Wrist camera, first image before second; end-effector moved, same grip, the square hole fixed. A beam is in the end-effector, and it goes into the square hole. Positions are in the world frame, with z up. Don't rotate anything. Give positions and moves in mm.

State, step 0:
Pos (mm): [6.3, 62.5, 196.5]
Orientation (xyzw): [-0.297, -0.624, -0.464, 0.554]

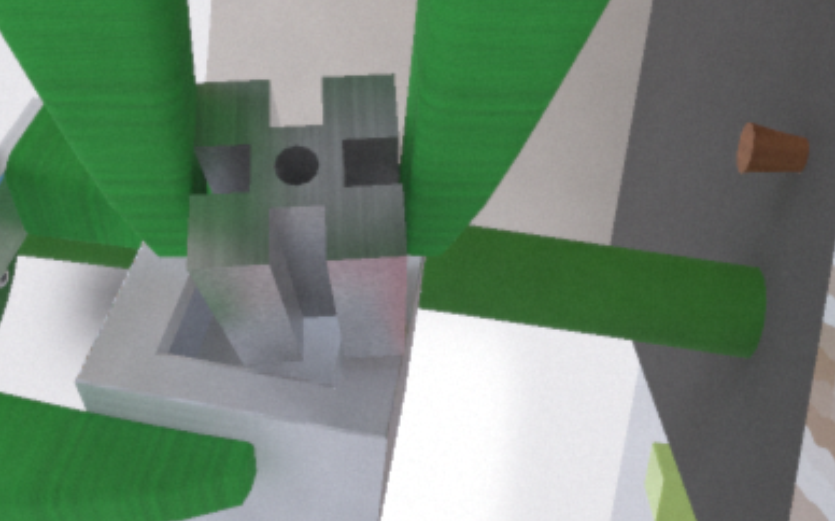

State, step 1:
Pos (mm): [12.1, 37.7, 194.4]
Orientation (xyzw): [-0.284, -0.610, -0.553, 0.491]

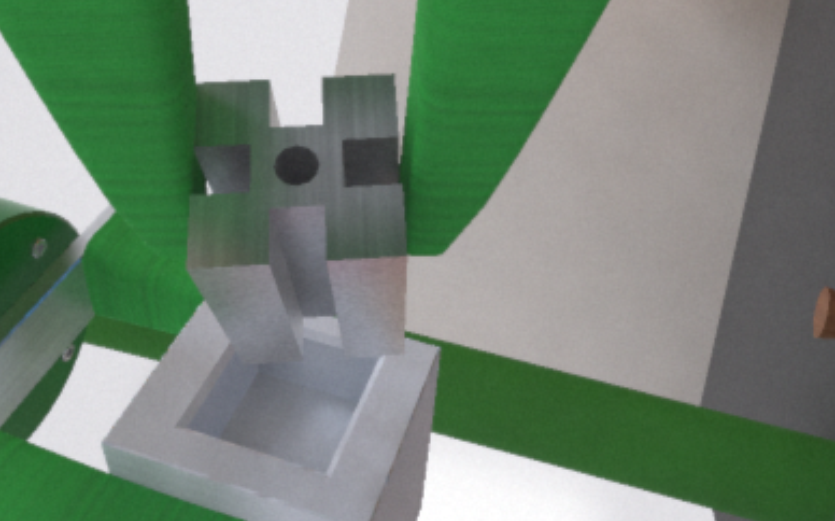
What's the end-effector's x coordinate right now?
12.1 mm
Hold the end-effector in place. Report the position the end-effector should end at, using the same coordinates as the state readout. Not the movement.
[12.1, 37.7, 194.4]
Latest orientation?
[-0.284, -0.610, -0.553, 0.491]
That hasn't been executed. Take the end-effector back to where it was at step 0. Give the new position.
[6.3, 62.5, 196.5]
